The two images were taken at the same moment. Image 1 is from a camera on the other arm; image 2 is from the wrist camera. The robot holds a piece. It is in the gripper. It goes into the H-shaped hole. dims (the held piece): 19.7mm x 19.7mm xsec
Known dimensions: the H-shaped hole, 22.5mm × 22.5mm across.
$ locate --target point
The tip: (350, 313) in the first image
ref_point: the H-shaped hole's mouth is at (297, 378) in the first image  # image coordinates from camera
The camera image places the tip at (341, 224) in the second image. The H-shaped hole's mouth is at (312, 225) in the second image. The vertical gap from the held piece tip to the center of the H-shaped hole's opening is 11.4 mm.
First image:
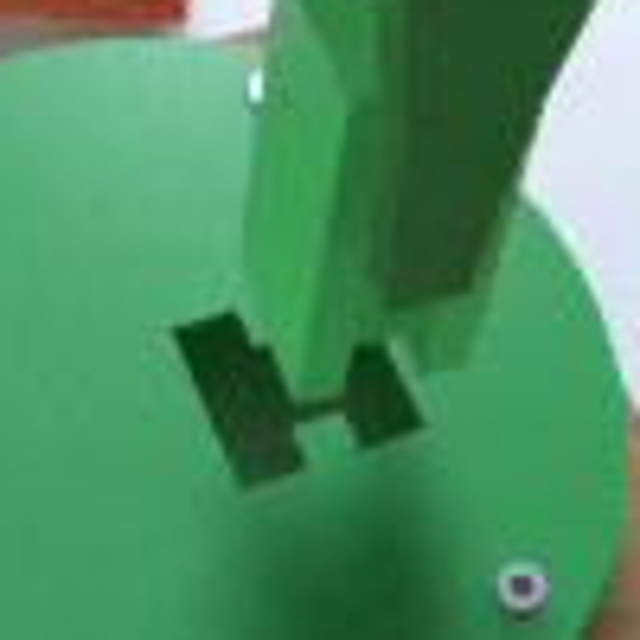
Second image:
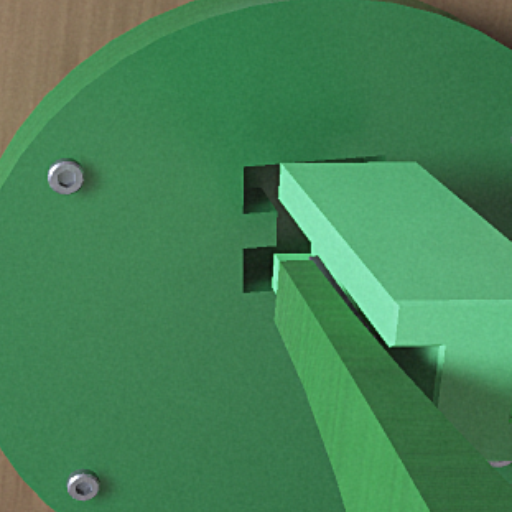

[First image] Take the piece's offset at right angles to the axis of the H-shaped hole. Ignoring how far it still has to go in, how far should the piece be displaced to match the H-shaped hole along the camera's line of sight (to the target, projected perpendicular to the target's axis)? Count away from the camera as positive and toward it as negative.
-1.9 mm

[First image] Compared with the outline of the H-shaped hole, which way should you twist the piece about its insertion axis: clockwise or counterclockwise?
Twist it counterclockwise.

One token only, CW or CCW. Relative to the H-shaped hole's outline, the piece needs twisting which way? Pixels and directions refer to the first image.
CCW

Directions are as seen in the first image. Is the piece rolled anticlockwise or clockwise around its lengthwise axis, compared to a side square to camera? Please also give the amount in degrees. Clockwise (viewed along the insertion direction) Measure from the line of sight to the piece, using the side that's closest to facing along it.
29° anticlockwise

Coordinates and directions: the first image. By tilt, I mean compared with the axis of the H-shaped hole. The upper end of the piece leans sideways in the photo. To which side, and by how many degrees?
Right, 3°

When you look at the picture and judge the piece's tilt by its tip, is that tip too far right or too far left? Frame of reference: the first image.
The tip is too far left.
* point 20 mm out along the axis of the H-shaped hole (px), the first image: (305, 279)
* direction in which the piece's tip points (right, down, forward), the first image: [-0.06, 0.58, 0.82]
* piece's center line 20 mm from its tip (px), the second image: (388, 279)
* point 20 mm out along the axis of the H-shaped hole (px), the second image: (354, 284)
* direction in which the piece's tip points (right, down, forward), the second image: [0.00, -0.29, 0.96]
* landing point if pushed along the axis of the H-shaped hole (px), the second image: (318, 194)
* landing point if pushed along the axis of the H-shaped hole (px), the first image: (343, 368)

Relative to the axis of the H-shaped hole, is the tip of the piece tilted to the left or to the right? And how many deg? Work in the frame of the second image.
1° right
